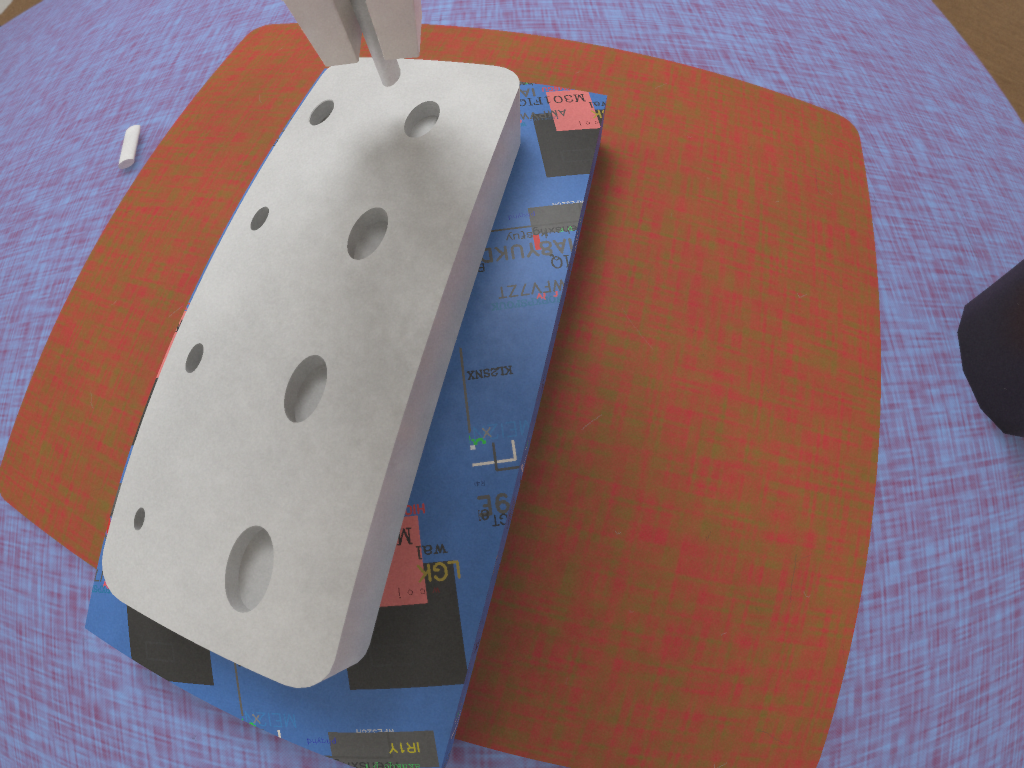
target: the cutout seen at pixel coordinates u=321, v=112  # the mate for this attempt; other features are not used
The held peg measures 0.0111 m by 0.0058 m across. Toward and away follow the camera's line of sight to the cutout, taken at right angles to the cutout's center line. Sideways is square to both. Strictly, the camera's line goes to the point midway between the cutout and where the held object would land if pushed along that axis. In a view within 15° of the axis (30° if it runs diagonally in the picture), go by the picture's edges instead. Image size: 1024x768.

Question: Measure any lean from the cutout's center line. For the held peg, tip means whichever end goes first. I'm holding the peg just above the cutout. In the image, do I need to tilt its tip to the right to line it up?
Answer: No
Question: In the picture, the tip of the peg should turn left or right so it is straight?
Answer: left
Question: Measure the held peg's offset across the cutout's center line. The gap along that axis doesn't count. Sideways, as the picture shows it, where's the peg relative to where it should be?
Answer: Too far right
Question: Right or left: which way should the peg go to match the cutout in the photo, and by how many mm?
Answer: Left, 24.3 mm
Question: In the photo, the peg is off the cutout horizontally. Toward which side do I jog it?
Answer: The left side
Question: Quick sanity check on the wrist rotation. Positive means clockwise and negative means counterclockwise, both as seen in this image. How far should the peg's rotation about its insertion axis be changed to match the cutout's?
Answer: 16°
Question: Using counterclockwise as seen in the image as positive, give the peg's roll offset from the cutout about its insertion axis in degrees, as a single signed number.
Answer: 16
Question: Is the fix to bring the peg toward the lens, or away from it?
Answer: Away from the lens, 15.5 mm.
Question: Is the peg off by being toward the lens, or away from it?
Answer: Toward the lens, 15.5 mm.
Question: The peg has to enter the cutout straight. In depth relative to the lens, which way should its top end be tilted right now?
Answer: Toward the lens
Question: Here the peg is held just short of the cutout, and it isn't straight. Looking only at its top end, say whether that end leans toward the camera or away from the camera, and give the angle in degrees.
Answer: Away from the camera, 5°
